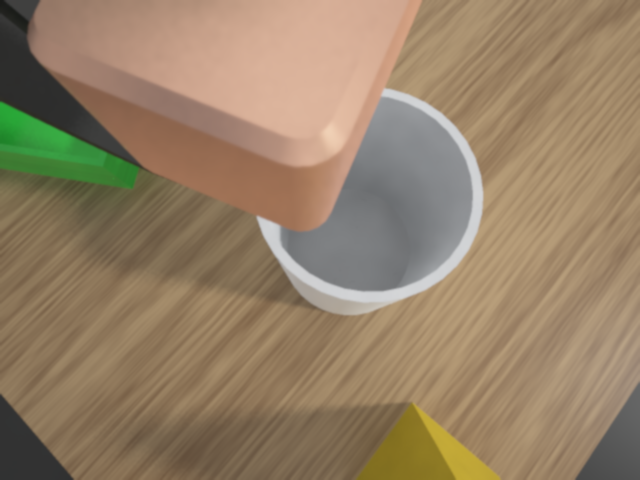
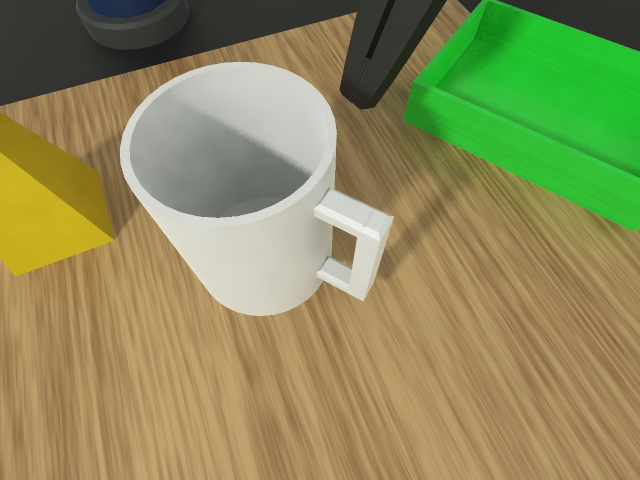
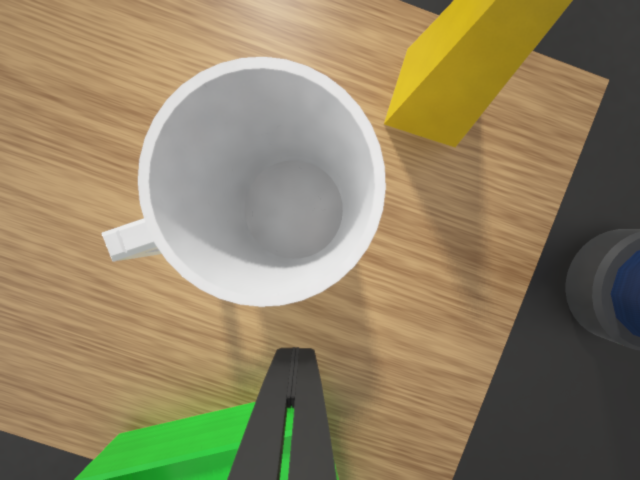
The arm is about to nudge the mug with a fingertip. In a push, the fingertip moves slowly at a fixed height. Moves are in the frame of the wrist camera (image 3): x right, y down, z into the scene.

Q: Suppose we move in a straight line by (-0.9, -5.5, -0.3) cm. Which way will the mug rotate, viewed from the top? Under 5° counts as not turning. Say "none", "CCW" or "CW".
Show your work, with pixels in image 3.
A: The push goes from (296, 352) to (277, 245).
In image 3, it goes mostly up.
The center of mass is at (276, 207). Projected to the push's height, it's at (269, 203).
The push's line passes through the center of mass.
Pushing up, through the center of mass, slides it with almost no turn.
Answer: none
